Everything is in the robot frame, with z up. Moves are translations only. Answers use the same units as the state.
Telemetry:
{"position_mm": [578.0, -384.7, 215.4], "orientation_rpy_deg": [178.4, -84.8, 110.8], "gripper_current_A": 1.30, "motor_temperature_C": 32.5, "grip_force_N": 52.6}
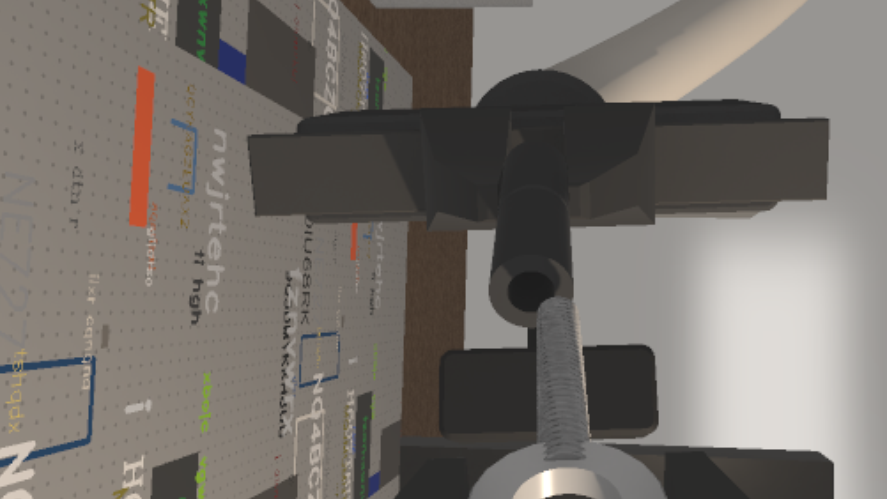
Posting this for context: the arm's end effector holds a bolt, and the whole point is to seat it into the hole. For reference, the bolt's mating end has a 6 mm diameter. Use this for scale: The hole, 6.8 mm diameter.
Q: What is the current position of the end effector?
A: [578.0, -384.7, 215.4]
